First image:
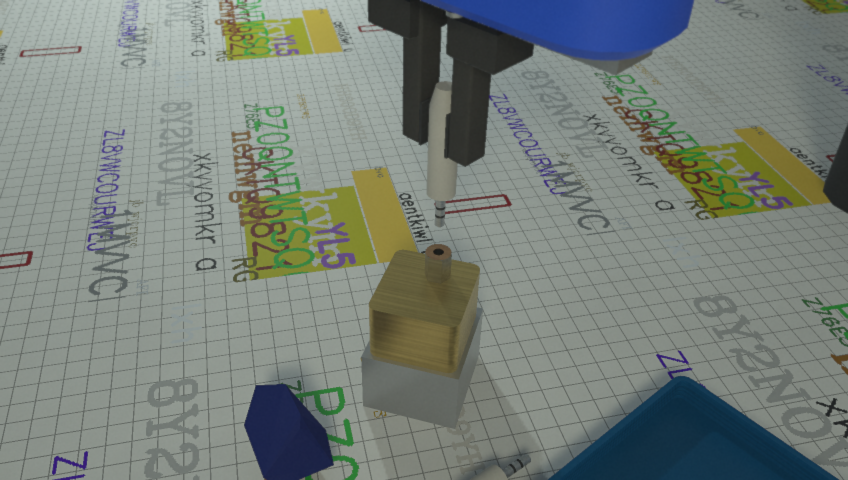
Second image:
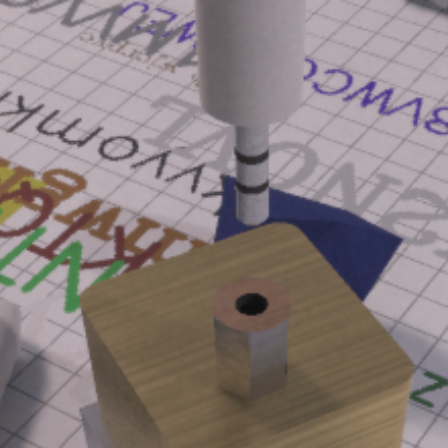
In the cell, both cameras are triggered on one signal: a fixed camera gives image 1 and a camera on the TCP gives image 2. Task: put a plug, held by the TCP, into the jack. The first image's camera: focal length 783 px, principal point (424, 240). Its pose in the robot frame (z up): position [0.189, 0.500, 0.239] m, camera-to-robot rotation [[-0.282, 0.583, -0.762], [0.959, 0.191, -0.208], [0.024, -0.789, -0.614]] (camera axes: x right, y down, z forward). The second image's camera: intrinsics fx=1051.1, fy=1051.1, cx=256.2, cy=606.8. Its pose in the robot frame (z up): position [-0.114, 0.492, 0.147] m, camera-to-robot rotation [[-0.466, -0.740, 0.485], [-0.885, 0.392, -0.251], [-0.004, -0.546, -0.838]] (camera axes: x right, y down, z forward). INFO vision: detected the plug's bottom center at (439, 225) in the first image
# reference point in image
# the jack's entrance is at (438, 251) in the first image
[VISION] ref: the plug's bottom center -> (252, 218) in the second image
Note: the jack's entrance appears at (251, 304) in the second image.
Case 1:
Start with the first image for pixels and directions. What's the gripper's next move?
It's lined up and straight, so slide it straight in.
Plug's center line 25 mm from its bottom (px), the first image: (442, 165)
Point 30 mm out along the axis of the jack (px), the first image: (441, 182)
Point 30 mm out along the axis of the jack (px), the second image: (248, 54)
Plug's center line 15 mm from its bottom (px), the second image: (251, 86)
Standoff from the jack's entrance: 12 mm
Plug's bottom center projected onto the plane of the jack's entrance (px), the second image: (253, 304)
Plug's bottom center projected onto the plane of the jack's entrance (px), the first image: (438, 251)
